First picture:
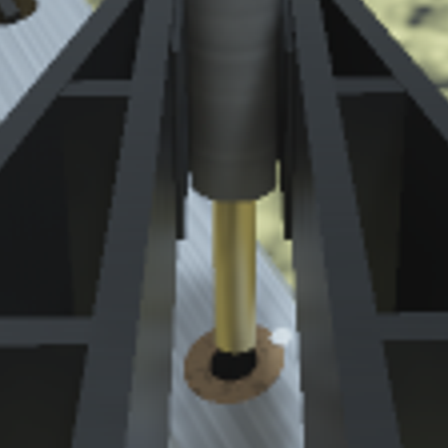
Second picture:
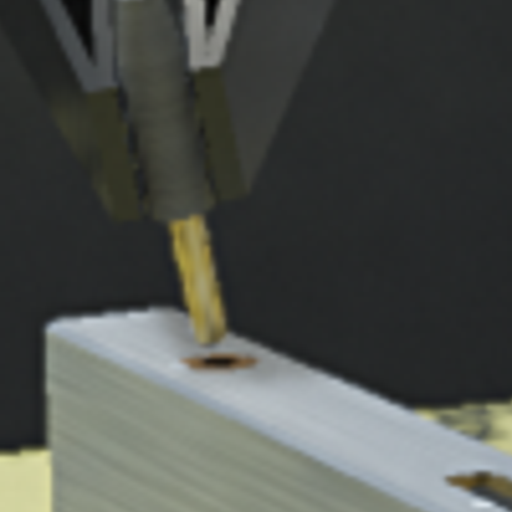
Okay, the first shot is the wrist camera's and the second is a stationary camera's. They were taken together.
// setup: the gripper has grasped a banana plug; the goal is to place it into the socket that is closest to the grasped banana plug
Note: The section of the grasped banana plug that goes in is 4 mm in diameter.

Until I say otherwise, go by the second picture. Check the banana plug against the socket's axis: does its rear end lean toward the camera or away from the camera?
toward
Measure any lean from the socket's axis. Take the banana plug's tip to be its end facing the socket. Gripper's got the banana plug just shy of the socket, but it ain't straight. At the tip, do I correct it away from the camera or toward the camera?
Toward
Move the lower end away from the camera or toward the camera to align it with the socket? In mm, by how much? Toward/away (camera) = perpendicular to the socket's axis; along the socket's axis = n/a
0 mm
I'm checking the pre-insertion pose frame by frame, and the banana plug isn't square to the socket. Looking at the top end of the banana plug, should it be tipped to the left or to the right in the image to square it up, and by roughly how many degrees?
To the right, about 10°
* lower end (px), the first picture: (235, 345)
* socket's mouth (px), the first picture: (233, 362)
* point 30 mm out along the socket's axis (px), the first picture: (167, 130)
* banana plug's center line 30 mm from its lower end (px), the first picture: (232, 57)
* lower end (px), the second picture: (212, 341)
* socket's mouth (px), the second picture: (218, 362)
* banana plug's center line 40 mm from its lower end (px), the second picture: (146, 36)
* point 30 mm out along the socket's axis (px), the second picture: (213, 117)
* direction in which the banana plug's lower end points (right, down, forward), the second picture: [0.22, 0.80, 0.56]
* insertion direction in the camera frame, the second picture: [0.04, 0.93, 0.37]
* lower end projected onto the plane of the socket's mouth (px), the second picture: (212, 362)
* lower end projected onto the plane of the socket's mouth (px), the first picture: (240, 363)
